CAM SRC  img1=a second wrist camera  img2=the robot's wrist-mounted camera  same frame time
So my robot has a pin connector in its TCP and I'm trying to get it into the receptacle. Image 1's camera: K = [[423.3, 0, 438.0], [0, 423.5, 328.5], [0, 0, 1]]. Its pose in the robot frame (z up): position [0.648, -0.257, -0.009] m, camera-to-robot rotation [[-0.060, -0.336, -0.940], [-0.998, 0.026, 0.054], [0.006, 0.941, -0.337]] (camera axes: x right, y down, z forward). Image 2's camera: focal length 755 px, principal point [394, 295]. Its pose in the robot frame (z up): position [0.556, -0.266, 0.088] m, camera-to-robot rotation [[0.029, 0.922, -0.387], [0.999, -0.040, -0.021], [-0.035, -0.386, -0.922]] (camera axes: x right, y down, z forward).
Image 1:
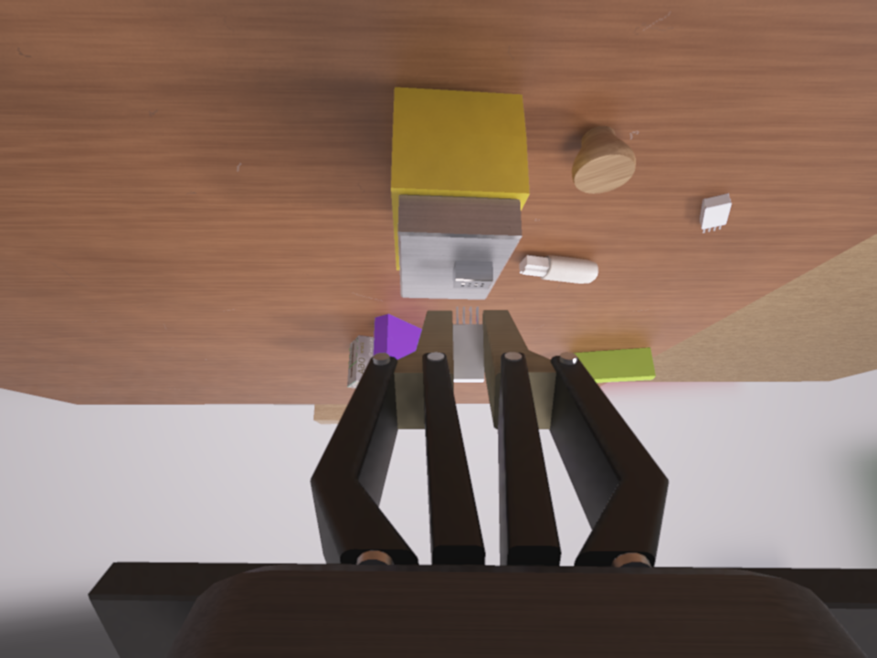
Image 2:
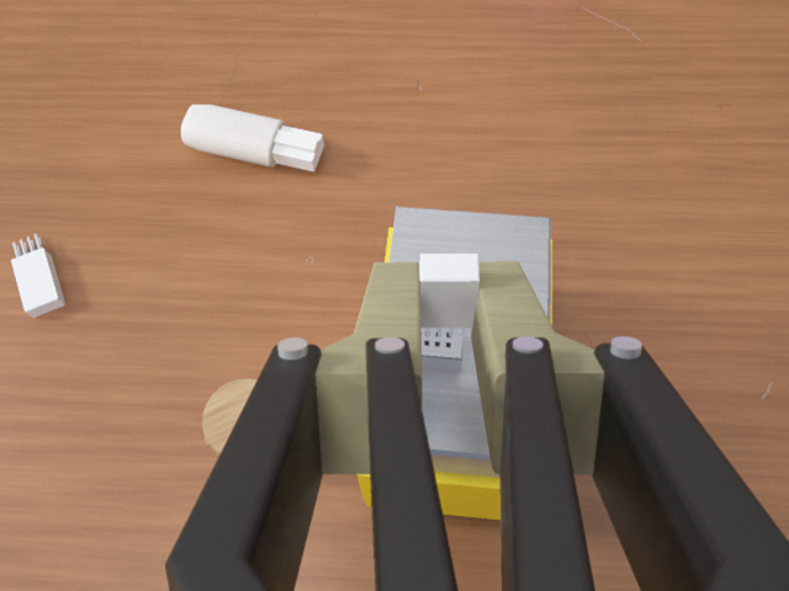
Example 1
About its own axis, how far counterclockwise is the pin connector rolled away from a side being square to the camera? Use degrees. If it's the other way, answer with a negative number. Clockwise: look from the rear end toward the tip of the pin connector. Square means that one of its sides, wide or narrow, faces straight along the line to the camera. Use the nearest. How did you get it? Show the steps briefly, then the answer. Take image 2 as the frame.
Across its tip, its midline runs from [425, 330] to [463, 330]
Square to the camera, that would run from [425, 328] to [463, 331]
So it's rolled about 5° counterclockwise
So: 5
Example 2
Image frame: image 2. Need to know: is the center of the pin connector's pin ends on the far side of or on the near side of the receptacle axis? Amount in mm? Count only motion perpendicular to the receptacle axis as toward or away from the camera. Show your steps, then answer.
Image 2: tip at [444, 330], receptacle at [432, 338]
Image 1: tip at [467, 307], receptacle at [472, 284]
Let g be the gap along the axis, d the offset away from image 2's camera, and s the offset to the right in image 2
s ≈ 2.7 mm
In image 2 it looks 2.0 mm out along the axis: 0.43 g + 0.9 d - 0.02 s = 2.0
In image 1 it looks 8.7 mm out along the axis: 0.94 g + 0.34 d - 0.05 s = 8.7
Solving: g = 10.4 mm, d = -2.7 mm
So: Near side, 2.7 mm
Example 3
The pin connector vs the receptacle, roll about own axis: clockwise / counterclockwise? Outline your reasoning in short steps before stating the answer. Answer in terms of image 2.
Across its tip, its midline runs from [425, 330] to [463, 330]
Matched to the receptacle, that would run from [425, 328] to [463, 331]
So it's rolled about 6° counterclockwise
So: Counterclockwise
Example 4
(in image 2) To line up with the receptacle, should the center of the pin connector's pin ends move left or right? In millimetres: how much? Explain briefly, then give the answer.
Tip at [444, 330], receptacle at [432, 338]
Gap along the axis ≈ 10.3 mm
Pushed straight in, it lands at [443, 349]
Its miss has a component of 11.3 px right
Scale that way ≈ 4.25 px/mm
Offset = 11.3 / 4.25 = 2.7 mm
So: Left, 2.7 mm
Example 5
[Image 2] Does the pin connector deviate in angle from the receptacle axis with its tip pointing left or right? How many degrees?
0°
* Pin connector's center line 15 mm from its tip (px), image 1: [467, 346]
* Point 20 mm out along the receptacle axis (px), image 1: [473, 334]
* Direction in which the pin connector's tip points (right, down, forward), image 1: [0.00, -0.97, 0.24]
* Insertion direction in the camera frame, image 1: [0.00, -0.97, 0.24]
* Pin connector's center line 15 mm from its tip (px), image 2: [447, 298]
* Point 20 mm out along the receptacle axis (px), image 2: [434, 298]
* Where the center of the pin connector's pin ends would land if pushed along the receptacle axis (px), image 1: [466, 282]
